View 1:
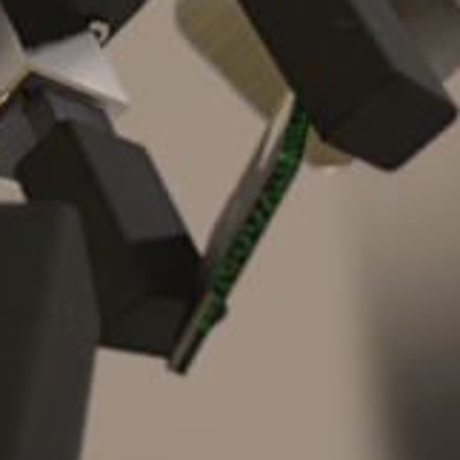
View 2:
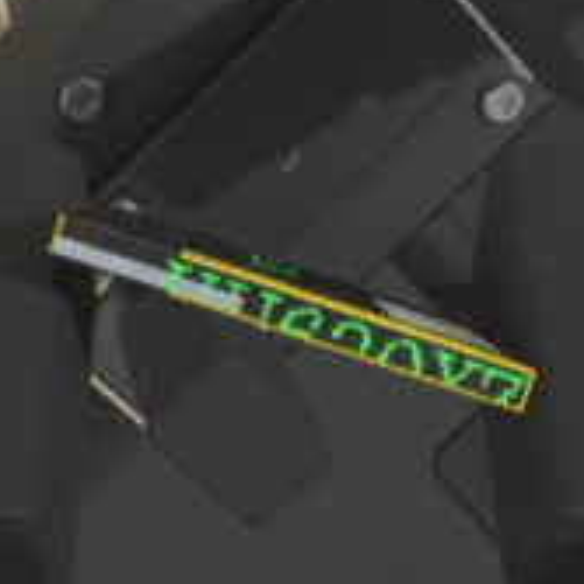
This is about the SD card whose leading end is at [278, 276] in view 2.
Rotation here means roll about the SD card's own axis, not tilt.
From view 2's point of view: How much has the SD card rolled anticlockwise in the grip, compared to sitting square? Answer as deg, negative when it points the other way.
-19
